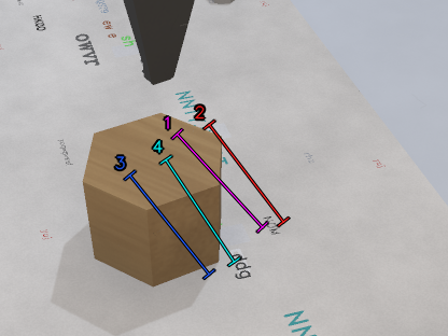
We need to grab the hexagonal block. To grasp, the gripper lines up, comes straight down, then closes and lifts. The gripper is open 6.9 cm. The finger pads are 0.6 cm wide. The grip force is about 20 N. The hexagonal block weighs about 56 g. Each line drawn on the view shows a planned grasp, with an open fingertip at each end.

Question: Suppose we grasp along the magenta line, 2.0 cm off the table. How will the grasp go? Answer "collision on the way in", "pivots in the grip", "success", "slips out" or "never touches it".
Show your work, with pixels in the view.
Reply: Open fingertips: [177, 134] and [262, 227]
Way in: clear.
The fingers overlap it by 2.2 cm from their tips.
They meet a corner or a slope.
That's too steep for friction to hold.
Answer: slips out
